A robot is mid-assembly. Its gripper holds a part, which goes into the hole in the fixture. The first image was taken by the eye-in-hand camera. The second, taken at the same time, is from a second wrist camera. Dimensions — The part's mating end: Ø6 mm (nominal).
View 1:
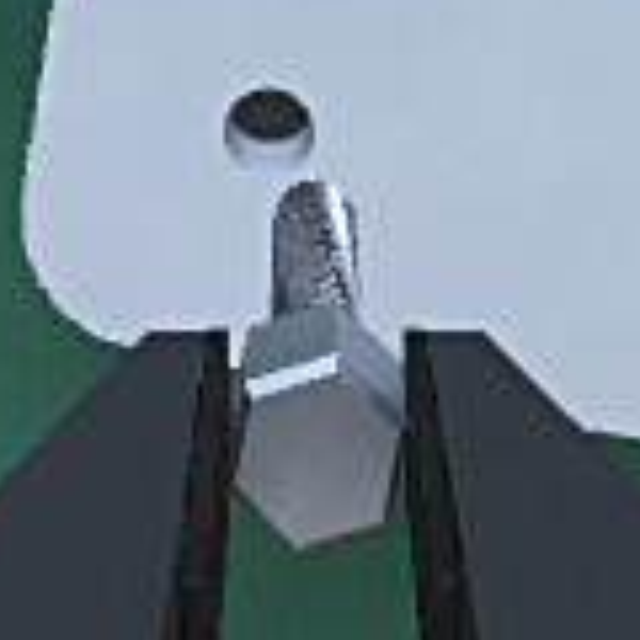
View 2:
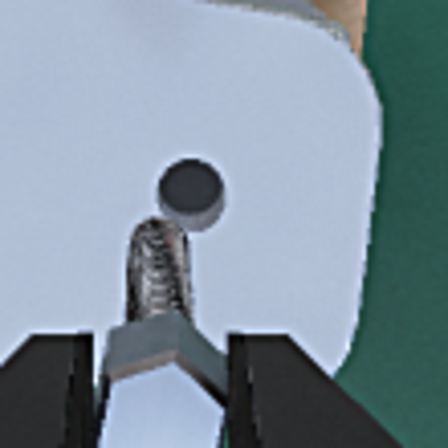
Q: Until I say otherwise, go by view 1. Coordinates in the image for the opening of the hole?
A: (269, 132)
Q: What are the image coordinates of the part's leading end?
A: (313, 218)
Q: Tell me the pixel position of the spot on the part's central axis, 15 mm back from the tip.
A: (315, 335)
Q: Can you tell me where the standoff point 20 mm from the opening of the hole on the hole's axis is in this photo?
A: (262, 289)
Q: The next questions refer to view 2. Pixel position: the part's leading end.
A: (158, 246)
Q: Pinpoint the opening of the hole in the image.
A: (191, 195)
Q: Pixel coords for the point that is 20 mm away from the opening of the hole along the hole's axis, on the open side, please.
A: (199, 272)
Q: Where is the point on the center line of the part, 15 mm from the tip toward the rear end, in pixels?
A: (159, 335)
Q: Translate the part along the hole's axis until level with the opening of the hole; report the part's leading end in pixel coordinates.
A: (158, 200)
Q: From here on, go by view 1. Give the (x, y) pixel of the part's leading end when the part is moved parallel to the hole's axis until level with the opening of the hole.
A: (312, 127)
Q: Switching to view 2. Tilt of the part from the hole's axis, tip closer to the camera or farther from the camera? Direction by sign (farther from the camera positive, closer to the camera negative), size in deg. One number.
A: -5.6
